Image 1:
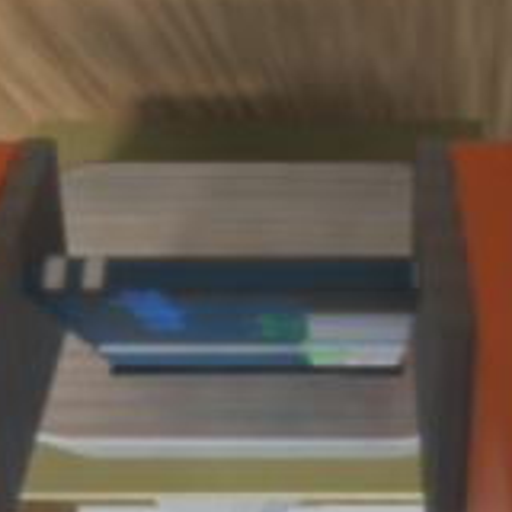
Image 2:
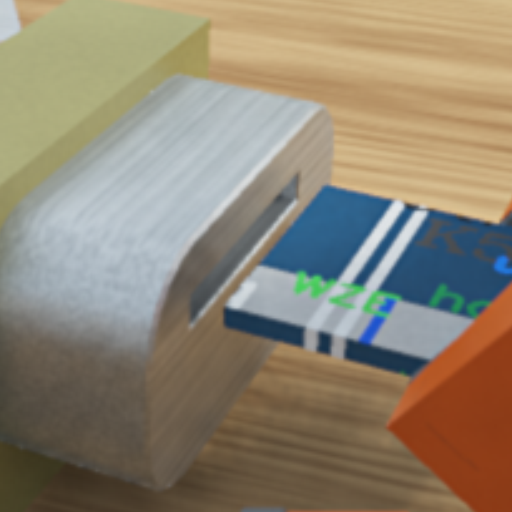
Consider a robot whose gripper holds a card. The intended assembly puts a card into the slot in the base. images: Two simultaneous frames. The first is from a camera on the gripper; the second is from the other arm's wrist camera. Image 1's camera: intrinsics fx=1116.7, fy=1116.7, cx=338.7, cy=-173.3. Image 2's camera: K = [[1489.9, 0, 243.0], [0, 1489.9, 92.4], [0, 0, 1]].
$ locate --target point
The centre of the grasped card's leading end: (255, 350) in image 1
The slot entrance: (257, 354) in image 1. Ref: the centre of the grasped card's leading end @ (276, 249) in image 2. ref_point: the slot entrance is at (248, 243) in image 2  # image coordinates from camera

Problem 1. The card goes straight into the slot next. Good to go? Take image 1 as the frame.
Yes. It's lined up and straight, so guide it straight in.
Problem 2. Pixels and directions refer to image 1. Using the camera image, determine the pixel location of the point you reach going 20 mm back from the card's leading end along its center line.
(237, 308)
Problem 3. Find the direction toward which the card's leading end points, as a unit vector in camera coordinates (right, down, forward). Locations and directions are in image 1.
[0.00, 0.54, 0.84]
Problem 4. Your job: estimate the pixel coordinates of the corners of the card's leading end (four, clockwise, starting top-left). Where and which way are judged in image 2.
(323, 183), (322, 202), (222, 326), (223, 305)
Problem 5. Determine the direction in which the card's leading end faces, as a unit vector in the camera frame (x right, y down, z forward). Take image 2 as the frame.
[-0.92, -0.19, 0.34]
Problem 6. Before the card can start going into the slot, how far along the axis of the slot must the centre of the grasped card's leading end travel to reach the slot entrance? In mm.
2.7 mm
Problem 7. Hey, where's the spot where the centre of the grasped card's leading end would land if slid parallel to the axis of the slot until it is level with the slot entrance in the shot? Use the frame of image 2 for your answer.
(248, 243)
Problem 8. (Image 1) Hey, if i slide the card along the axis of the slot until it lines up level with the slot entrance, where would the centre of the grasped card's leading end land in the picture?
(257, 355)
